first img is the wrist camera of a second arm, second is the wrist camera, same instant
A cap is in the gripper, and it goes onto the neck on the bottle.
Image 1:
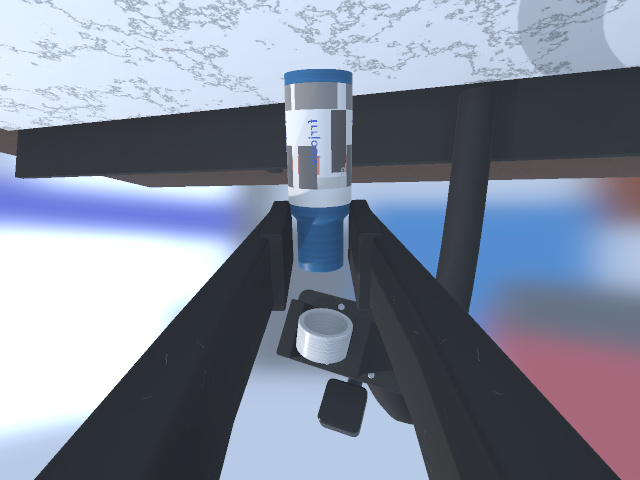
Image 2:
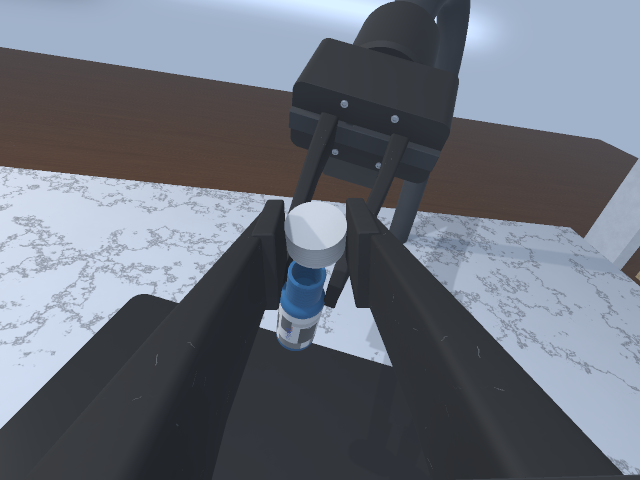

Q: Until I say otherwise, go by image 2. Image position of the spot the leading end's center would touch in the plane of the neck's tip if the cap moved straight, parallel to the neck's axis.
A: [308, 279]

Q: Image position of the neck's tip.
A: [307, 272]

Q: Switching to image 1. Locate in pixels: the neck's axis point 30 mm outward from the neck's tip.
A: [321, 329]

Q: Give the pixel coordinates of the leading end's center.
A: [325, 321]

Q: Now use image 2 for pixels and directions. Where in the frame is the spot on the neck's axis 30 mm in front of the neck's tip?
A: [314, 233]

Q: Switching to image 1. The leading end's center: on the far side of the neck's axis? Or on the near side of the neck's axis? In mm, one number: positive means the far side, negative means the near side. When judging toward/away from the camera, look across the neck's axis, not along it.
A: 4

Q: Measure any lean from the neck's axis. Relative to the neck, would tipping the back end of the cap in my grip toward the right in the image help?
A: Yes

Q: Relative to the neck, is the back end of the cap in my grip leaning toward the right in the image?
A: No

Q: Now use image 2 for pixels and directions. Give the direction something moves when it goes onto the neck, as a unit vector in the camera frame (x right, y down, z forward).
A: [-0.13, 0.60, 0.79]

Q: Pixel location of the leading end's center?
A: [316, 244]

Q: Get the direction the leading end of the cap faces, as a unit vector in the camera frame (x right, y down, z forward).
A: [0.00, 0.60, 0.80]

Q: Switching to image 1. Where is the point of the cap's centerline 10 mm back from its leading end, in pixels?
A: [323, 341]

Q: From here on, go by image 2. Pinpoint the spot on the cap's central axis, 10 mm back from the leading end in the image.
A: [315, 228]

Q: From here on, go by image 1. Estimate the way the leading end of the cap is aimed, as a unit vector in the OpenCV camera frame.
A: [0.11, -0.94, -0.33]

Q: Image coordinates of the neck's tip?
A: [320, 264]

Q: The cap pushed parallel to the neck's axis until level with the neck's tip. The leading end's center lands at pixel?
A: [325, 261]

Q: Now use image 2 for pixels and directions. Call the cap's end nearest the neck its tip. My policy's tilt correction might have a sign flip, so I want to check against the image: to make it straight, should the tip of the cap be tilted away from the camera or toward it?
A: The tip should be tilted toward the camera.

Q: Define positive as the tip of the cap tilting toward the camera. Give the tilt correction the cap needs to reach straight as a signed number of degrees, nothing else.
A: 2
